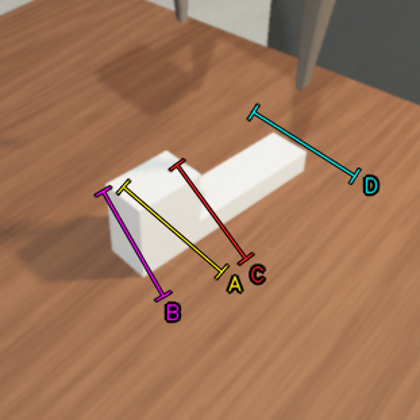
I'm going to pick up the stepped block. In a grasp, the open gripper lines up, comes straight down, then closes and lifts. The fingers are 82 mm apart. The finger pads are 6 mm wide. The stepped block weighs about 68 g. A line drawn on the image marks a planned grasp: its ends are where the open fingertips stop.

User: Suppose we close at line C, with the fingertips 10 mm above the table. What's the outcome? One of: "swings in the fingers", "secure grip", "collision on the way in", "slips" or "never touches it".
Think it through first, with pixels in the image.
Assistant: Open fingertips: (177, 164) and (245, 258)
Way in: clear.
The fingers overlap it by 4 mm from their tips.
Width at the pads: 26 mm
Once gripped, the pads press on it about 15° from head-on.
Weight: about 68 g
Center of mass: (191, 200), 10 mm horizontally from the middle of where it's gripped
The pads can hold that.
Answer: secure grip
